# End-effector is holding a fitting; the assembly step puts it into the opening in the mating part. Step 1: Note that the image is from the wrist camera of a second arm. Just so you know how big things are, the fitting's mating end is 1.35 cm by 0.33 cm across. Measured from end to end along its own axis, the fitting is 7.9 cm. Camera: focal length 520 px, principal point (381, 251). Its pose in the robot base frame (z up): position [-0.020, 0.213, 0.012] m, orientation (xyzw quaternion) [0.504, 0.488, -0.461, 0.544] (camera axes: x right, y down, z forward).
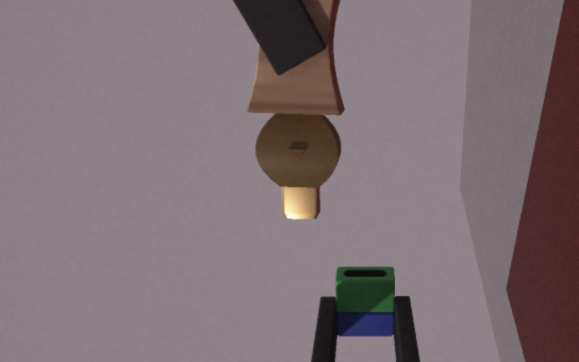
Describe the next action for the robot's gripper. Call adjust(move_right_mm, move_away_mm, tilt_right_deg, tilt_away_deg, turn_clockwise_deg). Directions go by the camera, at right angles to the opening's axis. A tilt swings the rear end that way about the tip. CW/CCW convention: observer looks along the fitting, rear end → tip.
adjust(21.8, -14.4, -2, -8, 0)
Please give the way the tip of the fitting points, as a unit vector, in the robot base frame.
[0.96, -0.26, 0.13]
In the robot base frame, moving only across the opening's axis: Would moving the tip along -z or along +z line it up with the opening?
-z
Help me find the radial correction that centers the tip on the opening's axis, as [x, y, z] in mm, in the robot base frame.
[7.2, 10.9, -22.6]
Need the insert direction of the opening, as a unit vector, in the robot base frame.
[0.92, -0.39, 0.10]
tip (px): (301, 217)
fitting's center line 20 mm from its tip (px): (300, 161)
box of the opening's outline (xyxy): [343, 269, 387, 277]
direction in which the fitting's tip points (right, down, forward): [-0.03, 0.95, 0.32]
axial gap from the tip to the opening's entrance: 15.8 mm
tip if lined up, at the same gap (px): (364, 232)
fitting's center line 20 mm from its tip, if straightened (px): (297, 163)
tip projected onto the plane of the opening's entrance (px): (303, 256)
